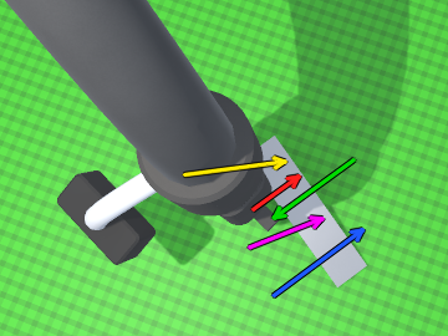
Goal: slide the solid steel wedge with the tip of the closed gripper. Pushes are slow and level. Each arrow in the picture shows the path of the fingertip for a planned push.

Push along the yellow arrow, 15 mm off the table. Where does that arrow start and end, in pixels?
From [184, 174] to [284, 161]

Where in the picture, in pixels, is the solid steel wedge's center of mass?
[294, 195]

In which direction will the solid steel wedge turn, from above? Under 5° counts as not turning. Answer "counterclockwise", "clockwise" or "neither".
clockwise
